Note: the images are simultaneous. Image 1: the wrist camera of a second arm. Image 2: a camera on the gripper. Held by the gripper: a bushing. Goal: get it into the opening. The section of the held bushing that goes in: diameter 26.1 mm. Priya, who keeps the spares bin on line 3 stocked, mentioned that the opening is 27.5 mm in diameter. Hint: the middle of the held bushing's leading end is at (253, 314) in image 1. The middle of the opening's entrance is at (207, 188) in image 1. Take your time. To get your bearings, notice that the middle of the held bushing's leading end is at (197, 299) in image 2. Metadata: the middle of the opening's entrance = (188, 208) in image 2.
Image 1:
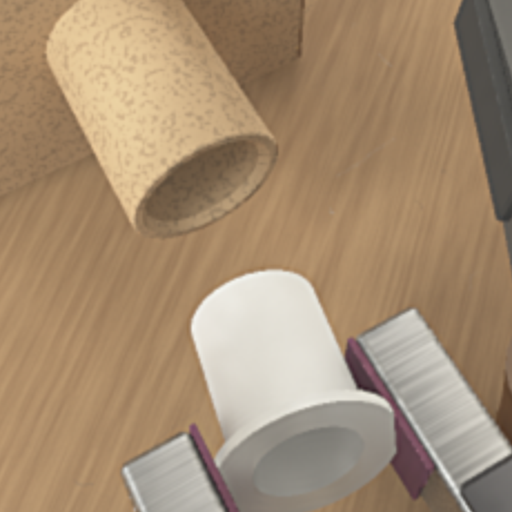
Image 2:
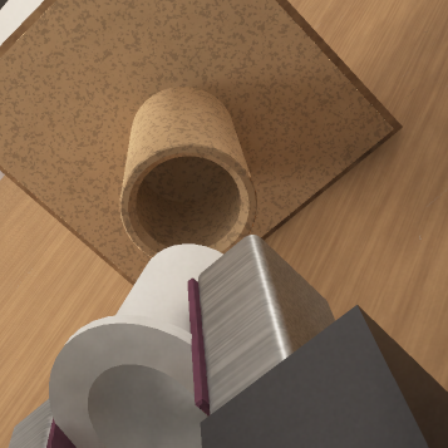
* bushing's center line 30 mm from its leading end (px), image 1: (304, 451)
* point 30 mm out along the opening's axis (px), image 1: (278, 308)
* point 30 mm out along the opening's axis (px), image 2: (194, 283)
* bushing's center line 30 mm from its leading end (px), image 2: (151, 411)
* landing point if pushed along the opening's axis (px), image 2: (191, 230)
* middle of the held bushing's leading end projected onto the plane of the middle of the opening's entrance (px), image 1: (192, 207)
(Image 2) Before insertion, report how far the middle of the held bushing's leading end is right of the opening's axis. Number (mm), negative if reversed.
+0.3
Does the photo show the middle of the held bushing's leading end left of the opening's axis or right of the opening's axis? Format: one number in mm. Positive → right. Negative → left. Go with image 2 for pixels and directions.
+0.3
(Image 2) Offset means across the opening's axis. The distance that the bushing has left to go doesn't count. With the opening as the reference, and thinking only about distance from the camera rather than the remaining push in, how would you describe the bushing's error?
Further from the camera than the target
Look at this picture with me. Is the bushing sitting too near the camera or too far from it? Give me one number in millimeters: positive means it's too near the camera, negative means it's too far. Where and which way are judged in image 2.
-6.5 mm
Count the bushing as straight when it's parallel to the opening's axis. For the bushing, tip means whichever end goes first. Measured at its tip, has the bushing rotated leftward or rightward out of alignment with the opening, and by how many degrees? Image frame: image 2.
Rightward, 18°
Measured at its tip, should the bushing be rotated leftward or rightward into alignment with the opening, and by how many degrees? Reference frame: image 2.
Leftward, 18°
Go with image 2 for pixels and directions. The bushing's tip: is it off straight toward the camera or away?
Away, by 4°.
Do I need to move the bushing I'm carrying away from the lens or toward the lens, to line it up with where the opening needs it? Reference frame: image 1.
I need to move it toward the lens.
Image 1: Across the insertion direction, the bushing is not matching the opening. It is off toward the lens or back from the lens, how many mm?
Back from the lens, 4.4 mm.
